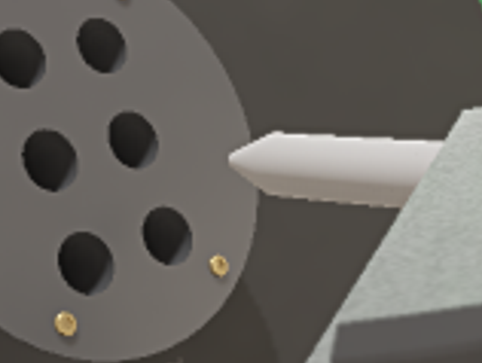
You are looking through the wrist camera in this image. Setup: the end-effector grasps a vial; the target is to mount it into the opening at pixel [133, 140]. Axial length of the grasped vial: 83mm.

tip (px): [233, 160]
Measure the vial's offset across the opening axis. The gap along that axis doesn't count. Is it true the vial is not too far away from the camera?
No
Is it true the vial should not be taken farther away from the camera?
Yes
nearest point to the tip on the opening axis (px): [194, 108]
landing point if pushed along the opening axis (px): [170, 188]
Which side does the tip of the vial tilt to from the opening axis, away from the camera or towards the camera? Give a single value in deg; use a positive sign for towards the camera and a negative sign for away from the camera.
1.5
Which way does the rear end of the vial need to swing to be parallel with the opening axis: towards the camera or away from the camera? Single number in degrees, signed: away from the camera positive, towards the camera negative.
-1.5
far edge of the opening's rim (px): [154, 130]
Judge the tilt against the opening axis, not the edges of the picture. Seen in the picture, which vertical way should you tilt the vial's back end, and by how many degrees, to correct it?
Up, 21.2°
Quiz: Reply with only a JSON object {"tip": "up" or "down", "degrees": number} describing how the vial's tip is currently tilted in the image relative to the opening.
{"tip": "up", "degrees": 21.2}
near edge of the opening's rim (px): [111, 150]
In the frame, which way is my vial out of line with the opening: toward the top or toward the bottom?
bottom
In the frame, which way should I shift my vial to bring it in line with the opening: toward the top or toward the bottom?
top
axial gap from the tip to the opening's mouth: 2.84 cm
